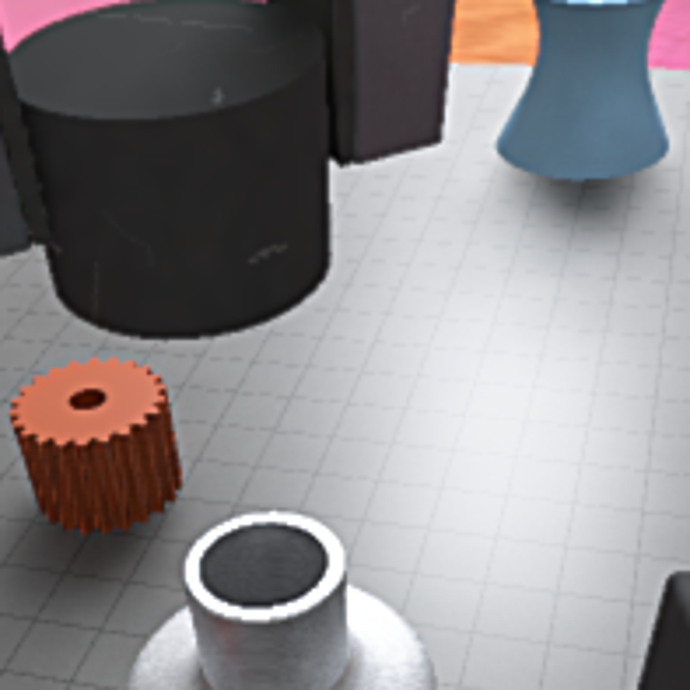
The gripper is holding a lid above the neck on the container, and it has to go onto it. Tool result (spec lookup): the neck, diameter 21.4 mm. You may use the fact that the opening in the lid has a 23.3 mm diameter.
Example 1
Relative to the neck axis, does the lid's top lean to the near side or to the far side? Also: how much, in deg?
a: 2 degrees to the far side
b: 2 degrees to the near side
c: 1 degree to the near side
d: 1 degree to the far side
b
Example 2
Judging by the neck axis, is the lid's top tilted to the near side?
yes
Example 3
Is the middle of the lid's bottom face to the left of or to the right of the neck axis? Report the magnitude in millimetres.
3.2 mm left
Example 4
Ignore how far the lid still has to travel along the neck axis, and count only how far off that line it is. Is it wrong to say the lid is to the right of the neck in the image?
Yes
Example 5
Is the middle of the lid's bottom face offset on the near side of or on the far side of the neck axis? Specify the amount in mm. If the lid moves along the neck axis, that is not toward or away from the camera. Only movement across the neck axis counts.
0.9 mm to the near side
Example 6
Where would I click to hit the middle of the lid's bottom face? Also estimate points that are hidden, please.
(192, 265)
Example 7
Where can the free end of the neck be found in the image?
(263, 563)
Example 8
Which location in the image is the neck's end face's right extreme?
(341, 553)
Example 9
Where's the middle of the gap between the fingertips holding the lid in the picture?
(172, 173)
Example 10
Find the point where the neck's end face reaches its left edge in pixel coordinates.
(185, 574)
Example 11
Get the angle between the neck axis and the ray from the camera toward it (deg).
49
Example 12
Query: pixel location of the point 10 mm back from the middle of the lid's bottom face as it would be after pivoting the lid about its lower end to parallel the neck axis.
(177, 162)
